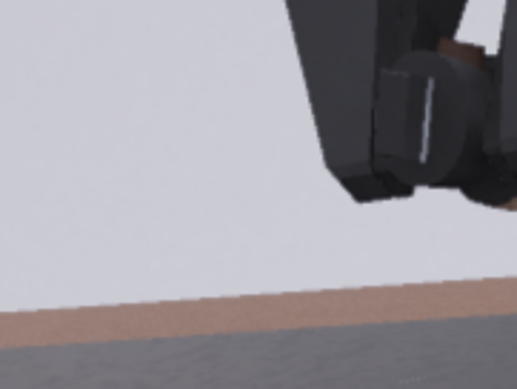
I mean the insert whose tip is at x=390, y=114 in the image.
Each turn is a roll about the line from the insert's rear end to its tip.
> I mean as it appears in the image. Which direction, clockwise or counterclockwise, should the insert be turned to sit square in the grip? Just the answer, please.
counterclockwise
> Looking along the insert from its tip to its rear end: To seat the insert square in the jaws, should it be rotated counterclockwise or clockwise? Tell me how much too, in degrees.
15° counterclockwise
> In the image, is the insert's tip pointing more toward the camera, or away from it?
toward
